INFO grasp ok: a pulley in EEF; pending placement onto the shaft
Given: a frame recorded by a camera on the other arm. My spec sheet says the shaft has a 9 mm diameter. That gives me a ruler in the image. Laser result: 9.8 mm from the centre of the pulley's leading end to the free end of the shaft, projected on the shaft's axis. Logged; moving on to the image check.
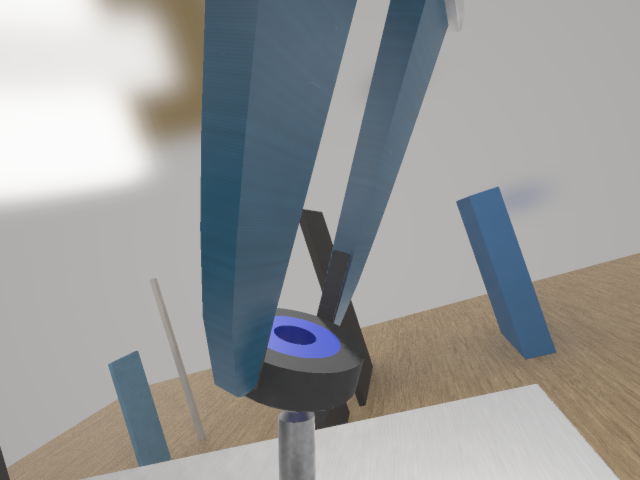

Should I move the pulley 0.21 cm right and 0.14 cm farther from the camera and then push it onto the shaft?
No. Tilt the pulley's tail end 13° left and 14° farther from the camera, pivoting on its leading end. Then make that move, and push it straight on.

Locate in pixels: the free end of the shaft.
(296, 408)

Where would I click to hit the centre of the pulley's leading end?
(287, 369)

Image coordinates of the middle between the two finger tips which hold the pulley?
(289, 356)

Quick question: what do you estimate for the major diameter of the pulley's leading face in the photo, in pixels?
143 px

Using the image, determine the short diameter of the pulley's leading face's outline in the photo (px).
72 px

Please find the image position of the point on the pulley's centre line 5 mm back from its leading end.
(291, 350)

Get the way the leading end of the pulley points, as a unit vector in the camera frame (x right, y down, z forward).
[-0.23, 0.97, 0.12]

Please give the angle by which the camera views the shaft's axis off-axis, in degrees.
71°

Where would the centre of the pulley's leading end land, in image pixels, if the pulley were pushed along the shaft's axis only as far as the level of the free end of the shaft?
(287, 410)

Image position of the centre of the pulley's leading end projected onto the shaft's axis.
(295, 367)

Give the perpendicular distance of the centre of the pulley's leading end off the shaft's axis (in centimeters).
0.25 cm
